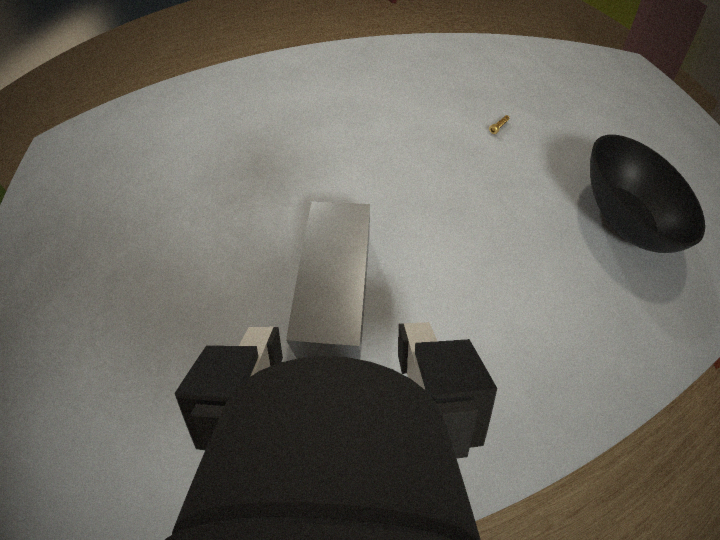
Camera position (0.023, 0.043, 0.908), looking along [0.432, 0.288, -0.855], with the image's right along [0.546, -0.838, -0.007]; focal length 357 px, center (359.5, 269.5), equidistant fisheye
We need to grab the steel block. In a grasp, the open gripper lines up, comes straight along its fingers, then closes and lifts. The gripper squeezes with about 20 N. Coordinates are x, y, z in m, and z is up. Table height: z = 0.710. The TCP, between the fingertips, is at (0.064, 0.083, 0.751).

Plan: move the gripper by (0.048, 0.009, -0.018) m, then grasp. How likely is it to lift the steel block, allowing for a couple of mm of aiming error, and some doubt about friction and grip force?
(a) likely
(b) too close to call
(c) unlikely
c
